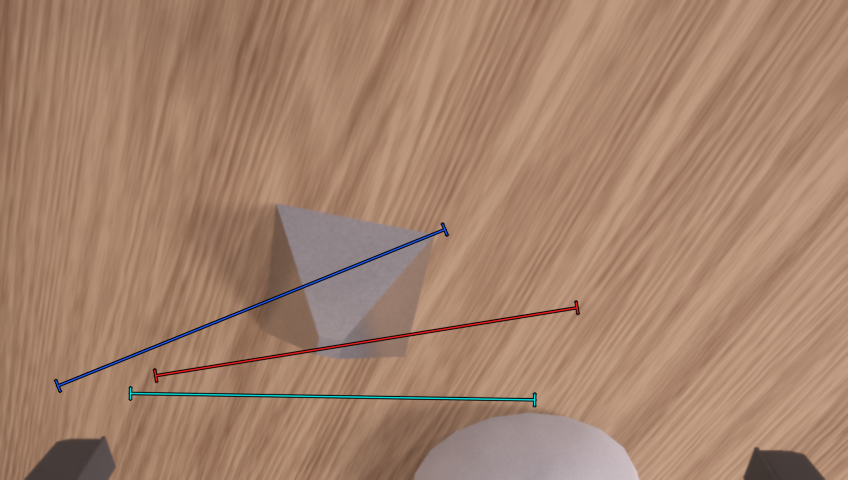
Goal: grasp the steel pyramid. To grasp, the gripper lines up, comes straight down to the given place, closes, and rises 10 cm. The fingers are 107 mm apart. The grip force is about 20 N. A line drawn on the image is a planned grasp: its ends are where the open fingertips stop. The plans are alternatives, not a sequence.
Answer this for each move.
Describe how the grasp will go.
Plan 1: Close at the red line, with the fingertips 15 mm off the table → It slips out of the fingers as they lift.
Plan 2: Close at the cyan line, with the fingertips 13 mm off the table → The fingers miss it, and close on air.
